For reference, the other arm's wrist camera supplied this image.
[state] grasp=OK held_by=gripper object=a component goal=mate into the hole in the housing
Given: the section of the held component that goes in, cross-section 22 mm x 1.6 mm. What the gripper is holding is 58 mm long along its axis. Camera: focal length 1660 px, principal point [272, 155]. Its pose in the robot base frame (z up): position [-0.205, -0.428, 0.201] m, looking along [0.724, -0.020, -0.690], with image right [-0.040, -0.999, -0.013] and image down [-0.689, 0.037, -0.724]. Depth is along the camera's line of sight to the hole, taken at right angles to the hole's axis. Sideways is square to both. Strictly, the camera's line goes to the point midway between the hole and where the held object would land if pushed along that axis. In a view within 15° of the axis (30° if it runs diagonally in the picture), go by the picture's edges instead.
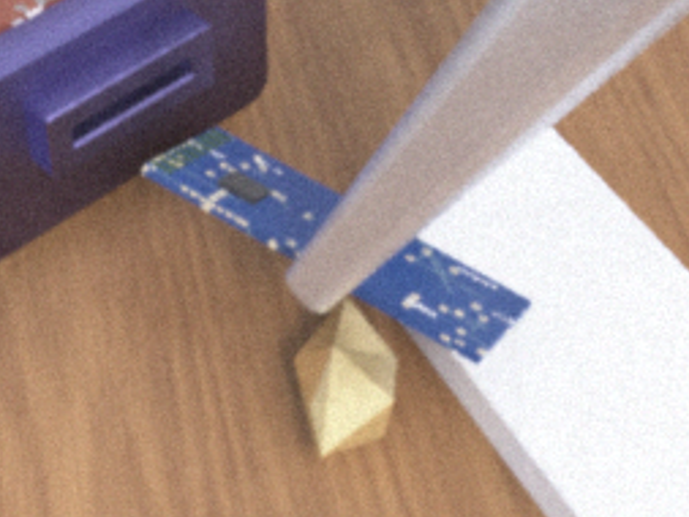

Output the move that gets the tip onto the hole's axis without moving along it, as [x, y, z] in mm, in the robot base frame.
[-0.1, 0.2, 3.5]

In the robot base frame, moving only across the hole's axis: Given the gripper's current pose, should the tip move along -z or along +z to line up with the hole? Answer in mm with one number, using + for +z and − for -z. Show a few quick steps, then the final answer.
Move down in the image ≈ -1.8 mm, along [-0.55, 0.63, -0.55]
Move farther from the camera ≈ -3.1 mm, along [0.36, -0.42, -0.83]
z: -1.8 × -0.55 + -3.1 × -0.83 = 3.6 mm
Answer: 3.6

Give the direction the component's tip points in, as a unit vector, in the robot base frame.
[0.57, 0.81, 0.13]

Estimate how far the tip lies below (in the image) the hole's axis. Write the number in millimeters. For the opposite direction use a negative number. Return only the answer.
1.8

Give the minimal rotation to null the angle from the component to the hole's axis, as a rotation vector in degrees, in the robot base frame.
[-5, 6, -14]

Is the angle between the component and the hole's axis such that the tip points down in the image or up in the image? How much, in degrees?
Down, 7 deg

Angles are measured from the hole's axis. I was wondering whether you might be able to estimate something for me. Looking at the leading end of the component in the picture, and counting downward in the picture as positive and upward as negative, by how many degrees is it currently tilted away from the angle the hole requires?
+7°

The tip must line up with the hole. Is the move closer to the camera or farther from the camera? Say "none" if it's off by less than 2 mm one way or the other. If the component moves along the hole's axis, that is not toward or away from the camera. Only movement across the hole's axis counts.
Closer

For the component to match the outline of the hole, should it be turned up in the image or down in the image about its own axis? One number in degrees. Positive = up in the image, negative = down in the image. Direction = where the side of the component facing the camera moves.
-24

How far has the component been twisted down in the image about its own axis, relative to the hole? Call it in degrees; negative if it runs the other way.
-24

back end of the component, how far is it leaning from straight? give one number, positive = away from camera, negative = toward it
+14°

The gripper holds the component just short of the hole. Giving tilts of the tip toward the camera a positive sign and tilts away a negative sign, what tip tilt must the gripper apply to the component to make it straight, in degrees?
-14°
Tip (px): [179, 148]
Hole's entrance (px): [135, 101]
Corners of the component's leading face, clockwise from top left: [143, 164], [215, 125], [213, 134], [140, 173]
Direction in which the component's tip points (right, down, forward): [-0.83, -0.46, 0.31]
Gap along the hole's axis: 10.2 mm
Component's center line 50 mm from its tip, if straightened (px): [413, 326]
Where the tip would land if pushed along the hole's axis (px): [137, 117]
